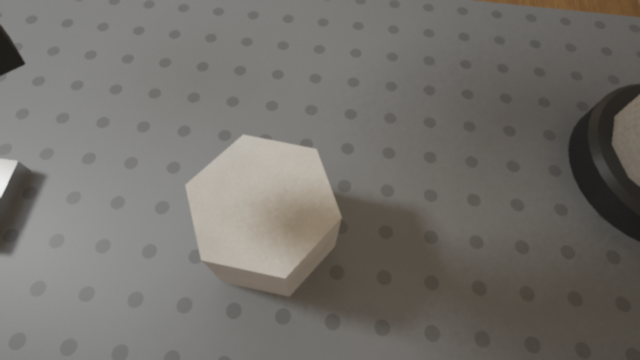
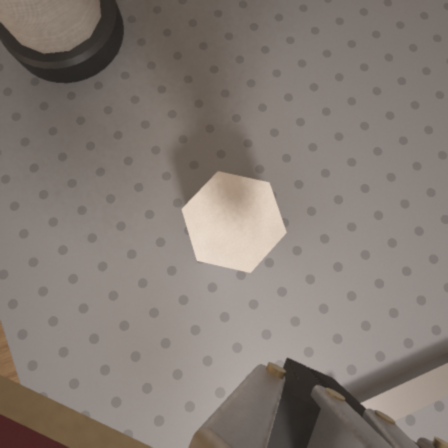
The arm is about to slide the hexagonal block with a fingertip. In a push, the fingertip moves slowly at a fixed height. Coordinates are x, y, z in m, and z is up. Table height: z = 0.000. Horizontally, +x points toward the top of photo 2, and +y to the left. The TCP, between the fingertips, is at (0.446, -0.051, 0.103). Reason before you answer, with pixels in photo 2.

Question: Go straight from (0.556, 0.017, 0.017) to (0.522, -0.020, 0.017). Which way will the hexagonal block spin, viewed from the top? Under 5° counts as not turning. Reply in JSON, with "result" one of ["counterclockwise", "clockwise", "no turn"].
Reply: Center of mass: (232, 225)
Path: (165, 164) to (219, 213)
The line of the push goes through the center of mass.
That leaves almost no lever to turn it.
Answer: {"result": "no turn"}
